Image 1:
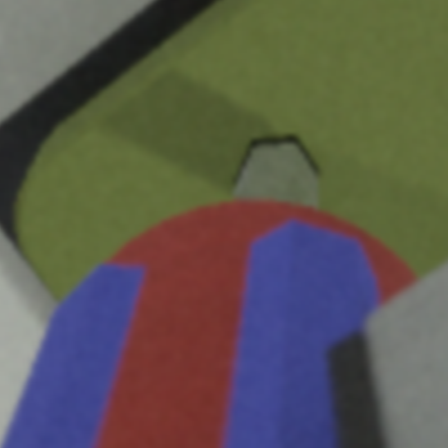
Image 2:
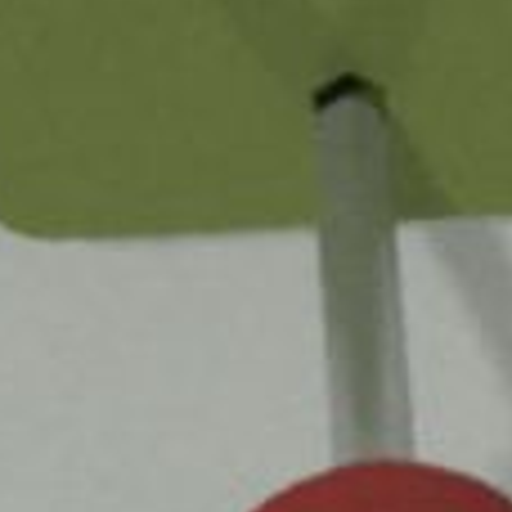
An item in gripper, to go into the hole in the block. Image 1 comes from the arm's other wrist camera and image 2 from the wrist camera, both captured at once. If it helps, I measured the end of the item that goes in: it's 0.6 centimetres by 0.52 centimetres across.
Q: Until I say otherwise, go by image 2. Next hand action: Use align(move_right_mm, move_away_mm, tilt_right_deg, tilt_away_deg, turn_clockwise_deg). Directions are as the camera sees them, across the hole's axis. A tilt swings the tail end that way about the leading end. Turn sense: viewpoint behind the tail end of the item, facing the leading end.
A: align(0.2, -0.1, 0, 0, 0)
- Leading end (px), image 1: [277, 180]
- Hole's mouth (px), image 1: [277, 176]
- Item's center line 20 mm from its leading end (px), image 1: [268, 267]
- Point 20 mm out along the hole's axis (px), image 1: [268, 261]
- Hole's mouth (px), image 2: [349, 109]
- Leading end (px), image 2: [349, 126]
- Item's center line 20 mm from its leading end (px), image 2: [363, 317]
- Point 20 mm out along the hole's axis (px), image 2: [364, 297]
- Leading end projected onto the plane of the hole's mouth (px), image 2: [347, 110]
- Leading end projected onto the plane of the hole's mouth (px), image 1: [278, 173]
